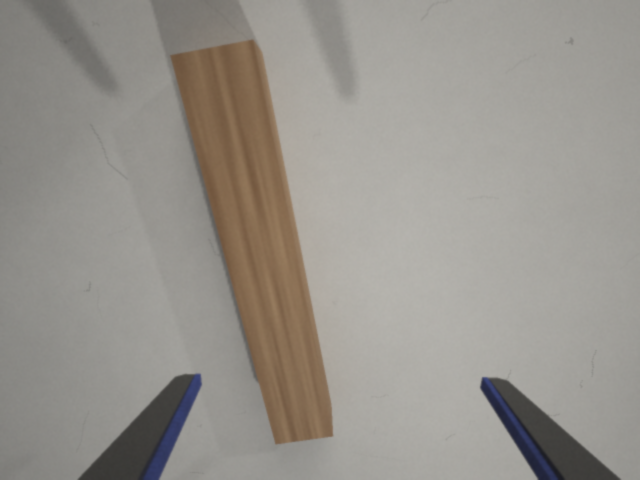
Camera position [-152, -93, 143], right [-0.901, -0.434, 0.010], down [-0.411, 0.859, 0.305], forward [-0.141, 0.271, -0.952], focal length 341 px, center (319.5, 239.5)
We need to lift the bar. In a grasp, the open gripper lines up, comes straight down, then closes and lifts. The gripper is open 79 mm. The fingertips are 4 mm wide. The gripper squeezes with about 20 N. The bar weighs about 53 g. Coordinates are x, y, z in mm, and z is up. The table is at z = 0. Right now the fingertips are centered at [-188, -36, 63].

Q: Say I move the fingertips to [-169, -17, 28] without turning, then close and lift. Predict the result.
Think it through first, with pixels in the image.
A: Open fingertips: [168, 334] and [372, 337]
Their height above the table: 28 mm
Way in: clear.
Between the pads: nothing. They close 8 mm short of it.
Answer: The fingers miss it, and close on air.

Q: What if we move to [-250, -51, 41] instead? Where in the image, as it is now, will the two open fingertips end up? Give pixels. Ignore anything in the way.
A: [403, 366] and [623, 369]

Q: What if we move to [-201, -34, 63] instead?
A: [243, 397] and [515, 400]

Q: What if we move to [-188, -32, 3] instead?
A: [241, 293] and [415, 296]

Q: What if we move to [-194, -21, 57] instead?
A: [212, 407] and [462, 410]

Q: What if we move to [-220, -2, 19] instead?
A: [276, 392] and [452, 394]

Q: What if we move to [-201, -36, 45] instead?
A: [254, 356] and [488, 359]
